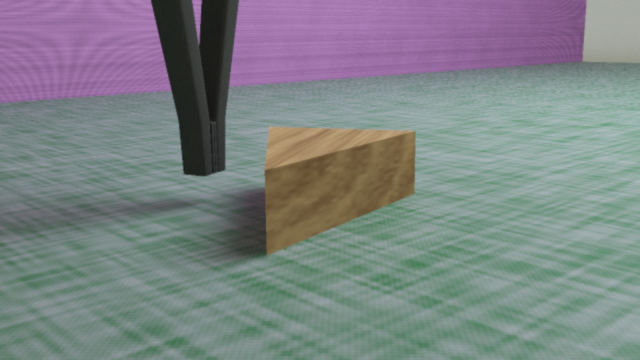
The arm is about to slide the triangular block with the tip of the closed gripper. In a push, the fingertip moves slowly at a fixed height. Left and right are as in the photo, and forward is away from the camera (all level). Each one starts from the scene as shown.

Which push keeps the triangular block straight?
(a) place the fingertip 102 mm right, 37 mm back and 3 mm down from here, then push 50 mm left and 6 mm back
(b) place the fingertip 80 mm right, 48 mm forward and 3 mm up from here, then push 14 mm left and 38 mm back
(b)

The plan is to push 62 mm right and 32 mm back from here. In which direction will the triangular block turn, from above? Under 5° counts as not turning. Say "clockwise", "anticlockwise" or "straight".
anticlockwise

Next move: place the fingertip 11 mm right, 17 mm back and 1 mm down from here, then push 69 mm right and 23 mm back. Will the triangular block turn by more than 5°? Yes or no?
Yes

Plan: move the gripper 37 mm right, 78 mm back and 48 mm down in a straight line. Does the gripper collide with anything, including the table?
Yes.

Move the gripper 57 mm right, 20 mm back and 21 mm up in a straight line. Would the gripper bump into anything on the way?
Yes.

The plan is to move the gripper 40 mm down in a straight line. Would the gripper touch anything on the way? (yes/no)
yes
